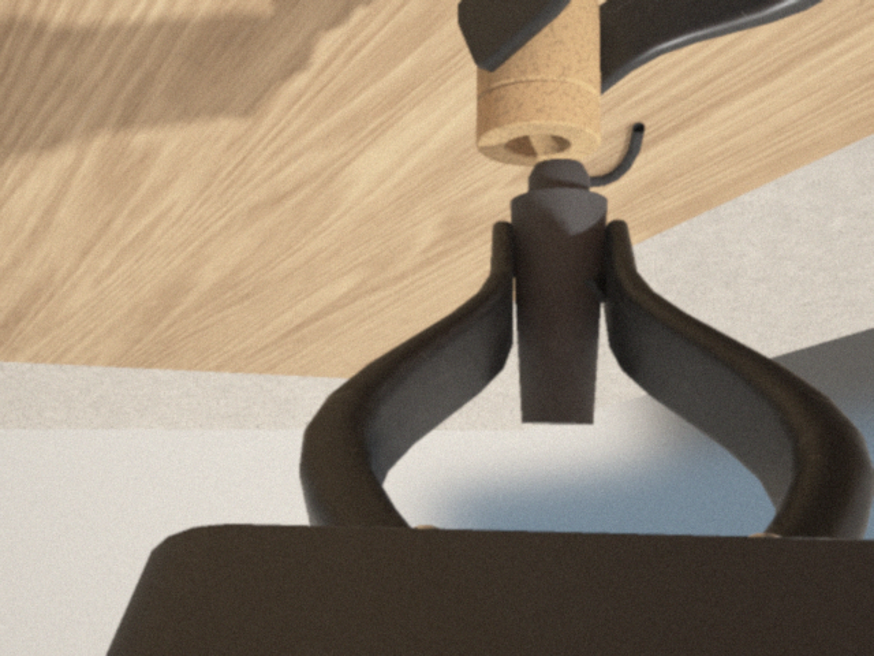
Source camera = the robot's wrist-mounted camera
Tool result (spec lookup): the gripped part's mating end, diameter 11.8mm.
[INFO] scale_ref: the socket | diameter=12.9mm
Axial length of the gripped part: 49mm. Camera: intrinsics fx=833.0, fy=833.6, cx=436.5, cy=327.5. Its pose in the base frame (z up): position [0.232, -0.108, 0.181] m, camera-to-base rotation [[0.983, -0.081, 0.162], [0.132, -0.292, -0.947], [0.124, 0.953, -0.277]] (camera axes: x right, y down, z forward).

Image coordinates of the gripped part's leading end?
(558, 166)

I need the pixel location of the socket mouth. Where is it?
(537, 146)

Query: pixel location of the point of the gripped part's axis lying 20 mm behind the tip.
(558, 269)

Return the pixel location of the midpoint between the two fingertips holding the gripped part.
(557, 256)

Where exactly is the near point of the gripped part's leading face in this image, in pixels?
(559, 158)

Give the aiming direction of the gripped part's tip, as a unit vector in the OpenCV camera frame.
[0.03, -0.99, 0.14]

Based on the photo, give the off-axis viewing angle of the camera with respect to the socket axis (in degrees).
70

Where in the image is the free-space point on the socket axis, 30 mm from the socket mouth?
(538, 293)

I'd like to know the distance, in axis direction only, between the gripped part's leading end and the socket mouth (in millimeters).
6.8

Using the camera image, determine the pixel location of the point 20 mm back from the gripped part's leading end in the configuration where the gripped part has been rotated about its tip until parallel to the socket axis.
(559, 269)

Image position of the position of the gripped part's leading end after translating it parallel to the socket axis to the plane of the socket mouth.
(558, 132)

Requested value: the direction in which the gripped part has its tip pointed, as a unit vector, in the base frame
[0.13, 0.16, -0.98]

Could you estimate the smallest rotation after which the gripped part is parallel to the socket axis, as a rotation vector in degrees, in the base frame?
[0, 1, 0]

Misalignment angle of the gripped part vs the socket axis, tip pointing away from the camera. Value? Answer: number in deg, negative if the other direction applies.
0

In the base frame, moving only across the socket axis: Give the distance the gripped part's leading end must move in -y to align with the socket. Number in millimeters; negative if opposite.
+8.1

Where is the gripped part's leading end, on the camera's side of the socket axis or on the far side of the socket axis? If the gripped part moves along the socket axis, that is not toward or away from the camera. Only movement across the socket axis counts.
Camera's side

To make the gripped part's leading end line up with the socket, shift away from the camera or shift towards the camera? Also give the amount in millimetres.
7.4 mm away

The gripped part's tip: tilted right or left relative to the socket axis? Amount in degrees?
1° right

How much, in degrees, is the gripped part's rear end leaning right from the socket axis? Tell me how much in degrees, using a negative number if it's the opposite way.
-1

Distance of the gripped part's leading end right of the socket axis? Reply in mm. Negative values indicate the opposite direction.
+4.0

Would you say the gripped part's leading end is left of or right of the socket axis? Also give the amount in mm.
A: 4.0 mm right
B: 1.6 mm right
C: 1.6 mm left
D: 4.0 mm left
A

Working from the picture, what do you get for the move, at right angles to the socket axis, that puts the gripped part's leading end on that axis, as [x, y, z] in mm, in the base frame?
[-1.8, -8.1, -1.5]
